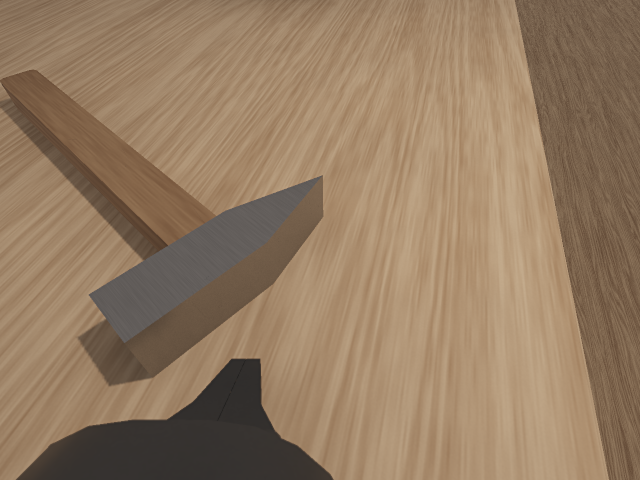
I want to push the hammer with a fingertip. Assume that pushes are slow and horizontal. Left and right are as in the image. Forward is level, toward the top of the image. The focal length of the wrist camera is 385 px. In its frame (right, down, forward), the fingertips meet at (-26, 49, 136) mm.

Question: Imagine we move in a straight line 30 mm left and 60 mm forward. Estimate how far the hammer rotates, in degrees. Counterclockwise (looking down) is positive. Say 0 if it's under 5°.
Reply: 0

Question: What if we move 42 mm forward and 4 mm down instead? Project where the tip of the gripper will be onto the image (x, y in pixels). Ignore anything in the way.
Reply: (261, 286)

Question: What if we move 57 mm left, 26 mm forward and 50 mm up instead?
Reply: (45, 228)

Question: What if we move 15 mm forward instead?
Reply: (252, 339)
